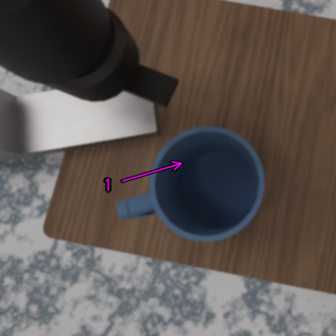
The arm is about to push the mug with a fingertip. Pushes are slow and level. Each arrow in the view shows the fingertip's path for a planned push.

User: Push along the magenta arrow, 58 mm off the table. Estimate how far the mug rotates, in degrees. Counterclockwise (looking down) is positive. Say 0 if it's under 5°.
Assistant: -24
